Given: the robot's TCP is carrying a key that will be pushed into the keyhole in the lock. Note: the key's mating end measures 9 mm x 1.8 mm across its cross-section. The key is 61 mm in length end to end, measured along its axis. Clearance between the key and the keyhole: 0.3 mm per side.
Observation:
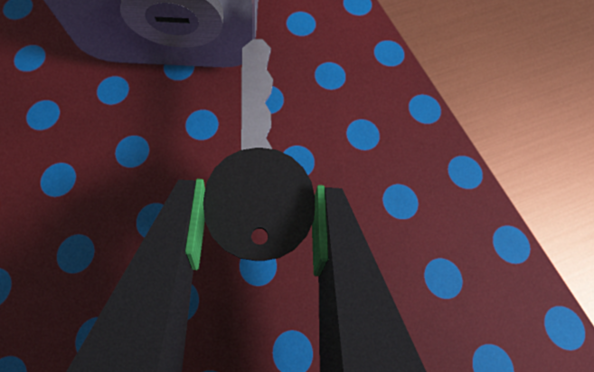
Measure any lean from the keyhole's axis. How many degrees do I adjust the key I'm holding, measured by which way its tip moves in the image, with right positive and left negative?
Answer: 3°
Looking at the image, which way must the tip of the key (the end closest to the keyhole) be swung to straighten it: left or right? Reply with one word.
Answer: right
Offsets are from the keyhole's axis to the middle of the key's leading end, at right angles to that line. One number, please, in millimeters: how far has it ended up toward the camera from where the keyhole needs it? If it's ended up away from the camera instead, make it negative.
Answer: -3.0 mm
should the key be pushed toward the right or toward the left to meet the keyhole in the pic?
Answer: toward the left
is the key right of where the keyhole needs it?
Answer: yes
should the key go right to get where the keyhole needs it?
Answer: no
